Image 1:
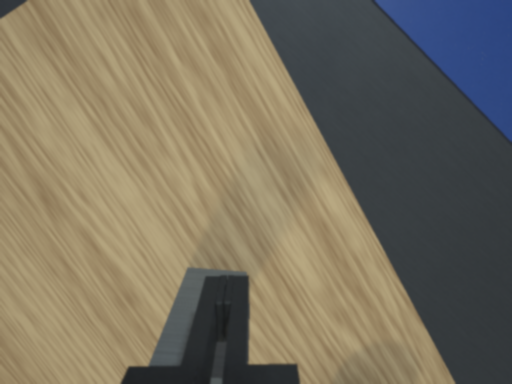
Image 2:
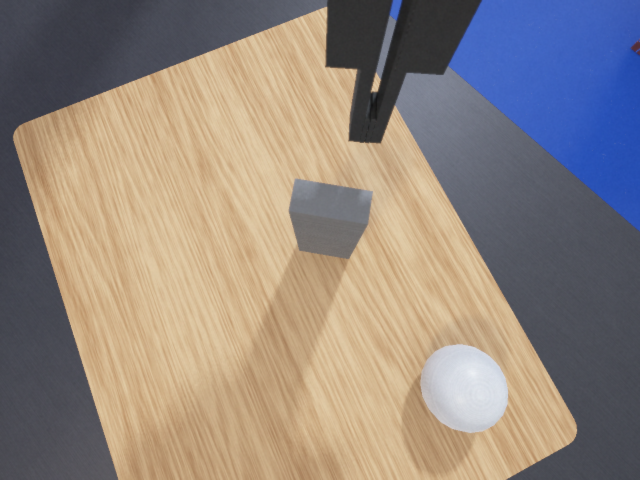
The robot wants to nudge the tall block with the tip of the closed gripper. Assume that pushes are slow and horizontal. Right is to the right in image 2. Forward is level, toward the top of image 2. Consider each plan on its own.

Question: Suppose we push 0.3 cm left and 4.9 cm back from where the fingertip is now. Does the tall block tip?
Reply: Yes

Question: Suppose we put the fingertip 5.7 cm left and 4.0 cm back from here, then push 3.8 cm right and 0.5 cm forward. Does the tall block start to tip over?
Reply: Yes.
